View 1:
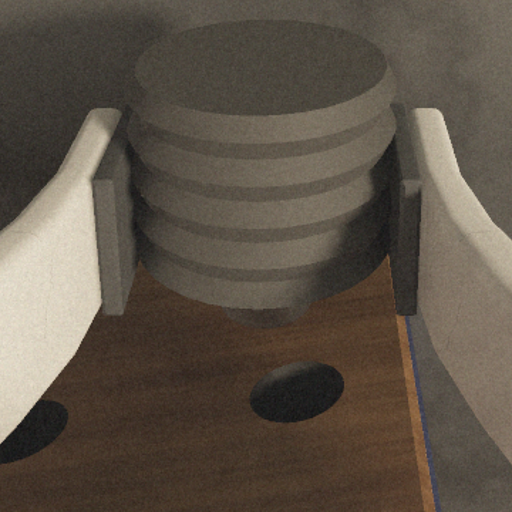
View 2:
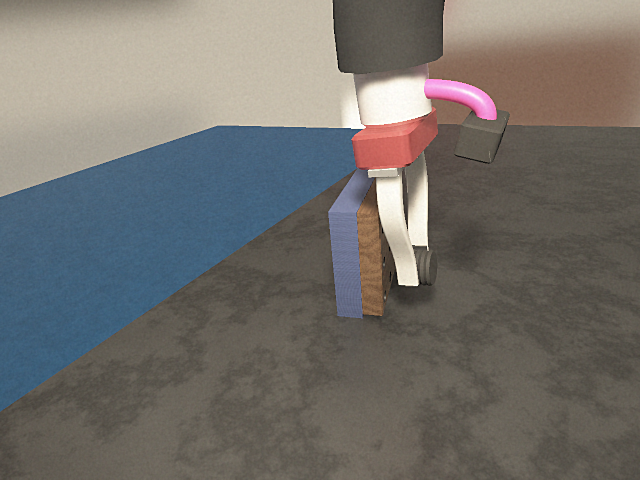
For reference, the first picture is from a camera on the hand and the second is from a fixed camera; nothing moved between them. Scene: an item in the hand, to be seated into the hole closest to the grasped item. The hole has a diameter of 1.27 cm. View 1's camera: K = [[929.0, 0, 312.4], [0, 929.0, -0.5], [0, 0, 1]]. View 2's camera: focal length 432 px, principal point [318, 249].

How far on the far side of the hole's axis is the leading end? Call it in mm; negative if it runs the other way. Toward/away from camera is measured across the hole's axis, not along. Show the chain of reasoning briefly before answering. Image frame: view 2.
View 2: leading end at [396, 266], hole at [384, 263]
View 1: leading end at [266, 299], hole at [296, 390]
Let g be the gap along the axis, d the offset away from view 2's camera, and s the offset downward in view 2
s ≈ 2.2 mm
In view 2 it looks 11.9 mm out along the axis: 0.99 g + 0.14 d = 11.9
In view 1 it looks -1.7 mm across the axis (right is positive): -0.79 d + 0.62 s = -1.7
Solving: g = 11.5 mm, d = 3.9 mm
=> +3.9
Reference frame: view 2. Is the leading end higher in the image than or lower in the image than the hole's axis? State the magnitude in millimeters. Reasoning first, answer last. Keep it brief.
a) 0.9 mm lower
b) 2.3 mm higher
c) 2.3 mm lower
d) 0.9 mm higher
Leading end at [396, 266], hole at [384, 263]
Gap along the axis ≈ 11.4 mm
Pushed straight in, it lands at [384, 265]
Its miss has a component of 2.4 px down in the image
Scale that way ≈ 1.06 px/mm
Offset = 2.4 / 1.06 = 2.3 mm
=> c
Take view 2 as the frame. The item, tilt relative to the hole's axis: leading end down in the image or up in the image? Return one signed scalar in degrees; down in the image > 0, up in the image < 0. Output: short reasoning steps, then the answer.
Leading end at [396, 266]
30 mm back along its center line: [428, 267]
If it were straight, that would be at [429, 268]
The difference has a component of 0.4 px up in the image
At about 1.09 px/mm, that's 0.4 / 1.09 = 0.4 mm
Its tail end leans asin(0.4 / 30) = 1° that way, so its leading end points down in the image
=> +1
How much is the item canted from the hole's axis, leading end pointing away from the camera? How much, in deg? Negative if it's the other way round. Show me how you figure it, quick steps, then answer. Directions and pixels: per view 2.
If it were straight, the item would be seen about 83° from end-on
It's seen about 72° from end-on
Its tail end leans 83 - 72 = 11° closer to the camera, so its leading end points farther from the camera
=> +11
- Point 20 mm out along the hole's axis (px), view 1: [270, 252]
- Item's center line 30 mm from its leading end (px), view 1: [262, 93]
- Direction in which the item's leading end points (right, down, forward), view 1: [0.00, 0.95, 0.32]
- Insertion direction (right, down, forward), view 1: [0.17, 0.96, 0.21]
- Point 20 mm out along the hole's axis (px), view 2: [405, 264]
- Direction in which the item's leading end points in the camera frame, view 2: [-0.88, -0.02, 0.47]
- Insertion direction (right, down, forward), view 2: [-0.96, -0.05, 0.29]
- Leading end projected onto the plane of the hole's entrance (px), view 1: [280, 375]
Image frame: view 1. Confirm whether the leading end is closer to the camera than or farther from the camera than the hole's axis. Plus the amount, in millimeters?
Farther, 4.2 mm
